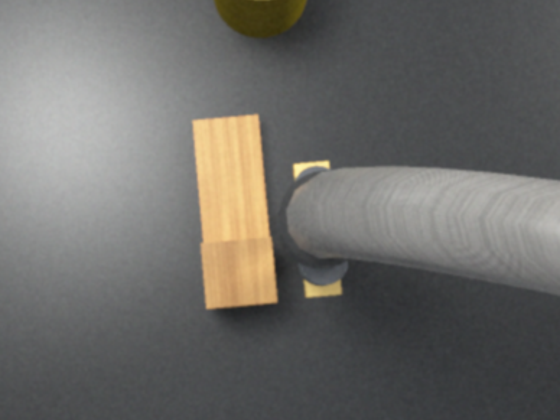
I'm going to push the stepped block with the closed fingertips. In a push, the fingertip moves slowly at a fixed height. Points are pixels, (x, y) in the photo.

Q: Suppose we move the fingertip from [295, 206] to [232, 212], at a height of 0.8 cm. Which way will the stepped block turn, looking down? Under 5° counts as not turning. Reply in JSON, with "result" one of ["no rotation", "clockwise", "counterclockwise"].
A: {"result": "counterclockwise"}
